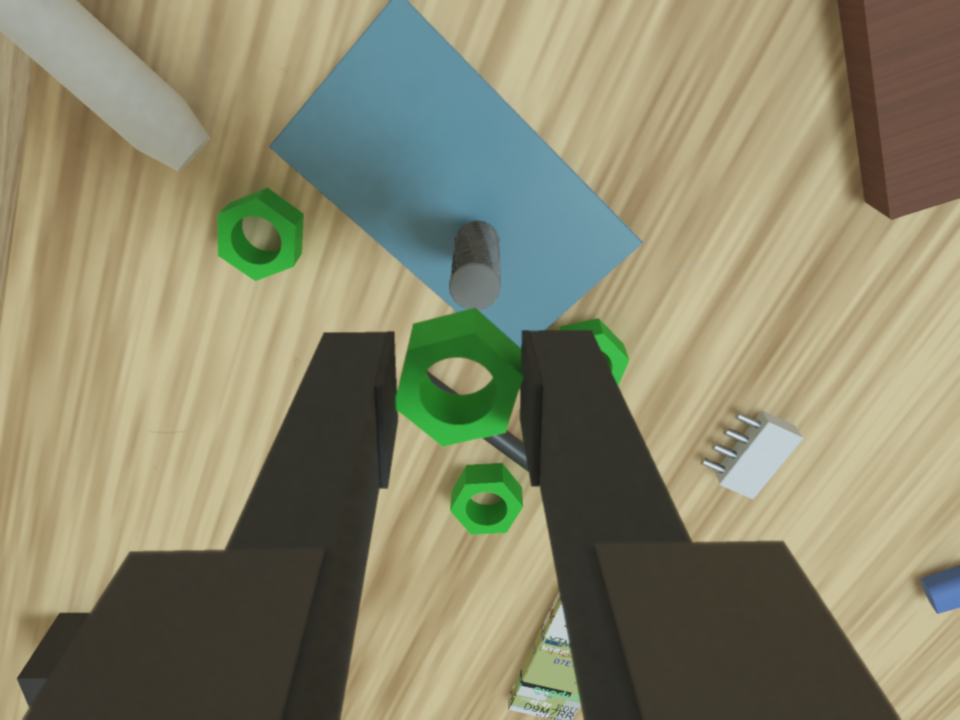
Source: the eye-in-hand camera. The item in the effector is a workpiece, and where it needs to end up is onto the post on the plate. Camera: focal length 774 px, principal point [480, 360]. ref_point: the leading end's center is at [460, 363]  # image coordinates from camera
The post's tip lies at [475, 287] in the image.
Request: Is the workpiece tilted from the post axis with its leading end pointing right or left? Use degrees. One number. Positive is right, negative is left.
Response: 0
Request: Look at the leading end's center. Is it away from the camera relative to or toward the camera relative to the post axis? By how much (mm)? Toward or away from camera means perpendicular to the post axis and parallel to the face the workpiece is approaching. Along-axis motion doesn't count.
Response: toward, 4 mm
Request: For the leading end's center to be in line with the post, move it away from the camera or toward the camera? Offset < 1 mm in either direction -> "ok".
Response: away
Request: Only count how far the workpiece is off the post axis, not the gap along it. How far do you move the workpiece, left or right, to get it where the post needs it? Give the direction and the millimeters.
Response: 3 mm right
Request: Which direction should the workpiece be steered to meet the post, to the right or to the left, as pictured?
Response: It should be steered to the right.
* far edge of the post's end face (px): [473, 309]
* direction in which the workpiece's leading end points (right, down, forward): [0.02, -0.46, 0.89]
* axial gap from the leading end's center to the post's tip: 57 mm
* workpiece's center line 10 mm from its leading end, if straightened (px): [458, 384]
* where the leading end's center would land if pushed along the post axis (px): [466, 273]
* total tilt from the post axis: 0°
